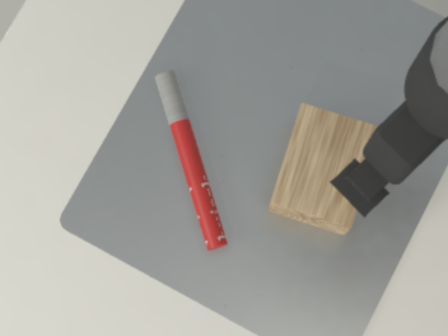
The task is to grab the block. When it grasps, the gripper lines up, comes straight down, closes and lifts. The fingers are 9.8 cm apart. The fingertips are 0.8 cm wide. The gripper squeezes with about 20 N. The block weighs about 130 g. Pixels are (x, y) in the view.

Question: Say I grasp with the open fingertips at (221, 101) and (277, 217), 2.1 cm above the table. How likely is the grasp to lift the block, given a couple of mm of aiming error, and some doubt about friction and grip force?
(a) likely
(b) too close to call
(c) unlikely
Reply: c
